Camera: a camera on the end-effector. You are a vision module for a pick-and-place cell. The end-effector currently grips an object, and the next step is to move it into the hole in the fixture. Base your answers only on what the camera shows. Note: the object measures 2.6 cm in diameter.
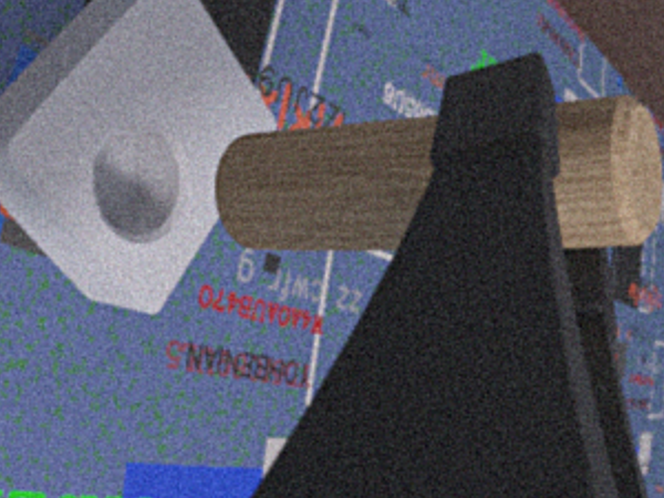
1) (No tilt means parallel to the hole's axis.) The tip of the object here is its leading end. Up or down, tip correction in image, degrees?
Up 3°
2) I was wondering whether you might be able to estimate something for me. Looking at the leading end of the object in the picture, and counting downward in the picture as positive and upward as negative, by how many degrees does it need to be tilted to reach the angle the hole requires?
-3°
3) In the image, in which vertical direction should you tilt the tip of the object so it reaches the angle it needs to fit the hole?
Up
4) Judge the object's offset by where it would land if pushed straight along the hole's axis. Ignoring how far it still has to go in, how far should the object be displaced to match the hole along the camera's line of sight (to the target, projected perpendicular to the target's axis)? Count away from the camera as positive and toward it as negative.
+6.3 mm
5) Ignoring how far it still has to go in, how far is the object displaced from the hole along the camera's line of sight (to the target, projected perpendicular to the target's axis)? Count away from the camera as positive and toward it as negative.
-6.3 mm
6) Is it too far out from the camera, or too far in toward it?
Too far in toward the camera, 6.3 mm.
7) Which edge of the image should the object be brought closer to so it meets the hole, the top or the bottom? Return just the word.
top
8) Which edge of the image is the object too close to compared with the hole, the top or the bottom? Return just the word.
bottom
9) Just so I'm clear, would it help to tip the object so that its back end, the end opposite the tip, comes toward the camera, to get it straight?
Yes
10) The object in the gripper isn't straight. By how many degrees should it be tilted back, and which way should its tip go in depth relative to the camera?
2°, tip away from the camera
